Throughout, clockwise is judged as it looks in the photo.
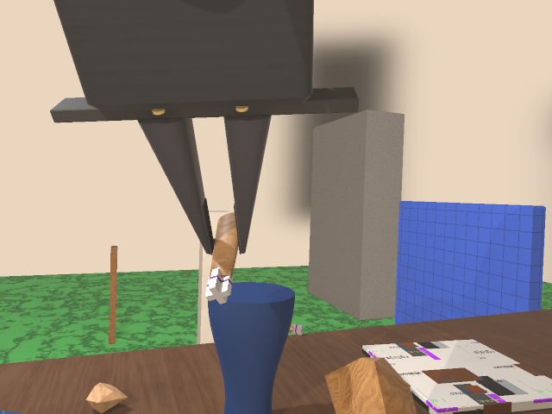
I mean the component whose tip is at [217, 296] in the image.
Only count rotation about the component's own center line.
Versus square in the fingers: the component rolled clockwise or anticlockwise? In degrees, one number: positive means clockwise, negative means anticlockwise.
-20.3
